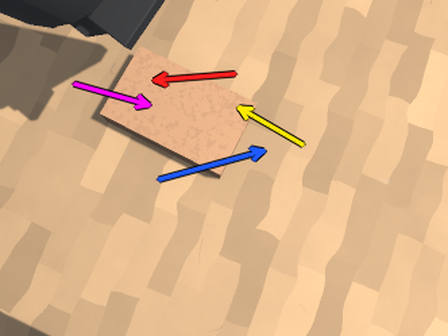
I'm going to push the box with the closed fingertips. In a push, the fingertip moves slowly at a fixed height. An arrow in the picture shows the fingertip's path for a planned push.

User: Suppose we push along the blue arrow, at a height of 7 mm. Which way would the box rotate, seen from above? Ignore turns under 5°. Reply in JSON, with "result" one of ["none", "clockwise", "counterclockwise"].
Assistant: {"result": "counterclockwise"}
